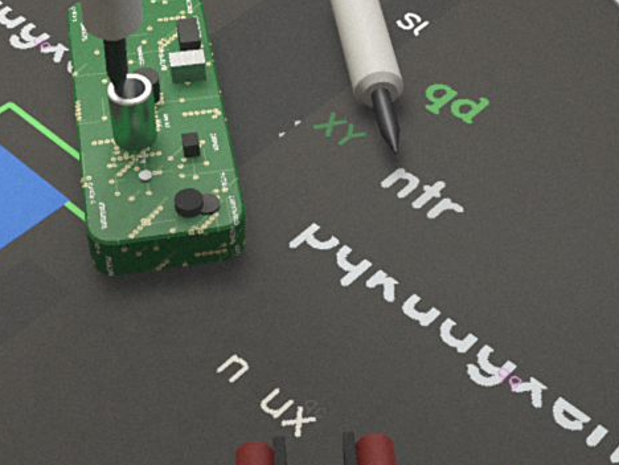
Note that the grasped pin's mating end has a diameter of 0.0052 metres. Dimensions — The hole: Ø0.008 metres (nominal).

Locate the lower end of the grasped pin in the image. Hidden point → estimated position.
[119, 95]
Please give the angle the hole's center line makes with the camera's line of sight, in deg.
48 degrees
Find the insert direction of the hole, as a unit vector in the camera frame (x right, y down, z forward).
[-0.02, 0.69, 0.72]
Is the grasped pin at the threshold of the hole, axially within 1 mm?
yes
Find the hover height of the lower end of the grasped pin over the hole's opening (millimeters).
0.2 mm
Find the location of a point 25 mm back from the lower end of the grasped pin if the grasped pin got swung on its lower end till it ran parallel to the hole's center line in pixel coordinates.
[109, 15]
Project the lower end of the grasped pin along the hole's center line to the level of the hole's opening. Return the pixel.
[119, 96]
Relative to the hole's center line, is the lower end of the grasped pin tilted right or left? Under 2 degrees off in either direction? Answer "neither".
neither
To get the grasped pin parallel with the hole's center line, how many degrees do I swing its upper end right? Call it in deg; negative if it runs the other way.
-2
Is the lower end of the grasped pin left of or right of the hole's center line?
left
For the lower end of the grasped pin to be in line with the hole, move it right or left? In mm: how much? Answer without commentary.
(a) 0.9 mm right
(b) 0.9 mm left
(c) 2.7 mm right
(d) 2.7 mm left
c
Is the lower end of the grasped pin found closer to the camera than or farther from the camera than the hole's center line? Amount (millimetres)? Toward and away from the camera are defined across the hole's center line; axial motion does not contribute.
closer, 2.5 mm
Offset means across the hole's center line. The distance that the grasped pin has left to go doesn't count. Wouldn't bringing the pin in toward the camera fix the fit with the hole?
No
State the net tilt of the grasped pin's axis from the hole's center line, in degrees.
2 degrees
